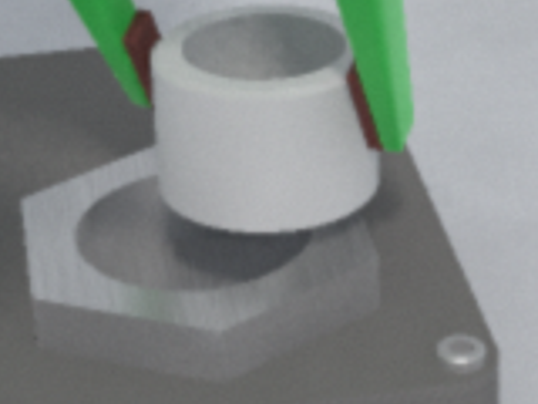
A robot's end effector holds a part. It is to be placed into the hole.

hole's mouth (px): [194, 227]
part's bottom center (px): [268, 179]
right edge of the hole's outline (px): [314, 220]
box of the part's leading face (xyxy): [159, 131, 378, 232]
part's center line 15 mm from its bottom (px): [265, 83]
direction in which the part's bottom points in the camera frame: [0.02, 0.89, 0.46]
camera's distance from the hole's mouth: 30.4 cm
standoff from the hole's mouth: 5 mm
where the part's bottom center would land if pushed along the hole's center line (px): [270, 211]

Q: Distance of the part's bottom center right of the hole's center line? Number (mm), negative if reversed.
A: +11

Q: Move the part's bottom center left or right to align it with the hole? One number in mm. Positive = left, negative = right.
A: +11

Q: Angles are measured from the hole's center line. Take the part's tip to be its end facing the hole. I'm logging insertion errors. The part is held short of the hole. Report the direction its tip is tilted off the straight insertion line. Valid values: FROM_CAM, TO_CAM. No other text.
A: TO_CAM

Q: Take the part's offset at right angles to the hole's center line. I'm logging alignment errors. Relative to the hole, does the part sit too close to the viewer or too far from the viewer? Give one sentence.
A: It sits too far from the viewer.
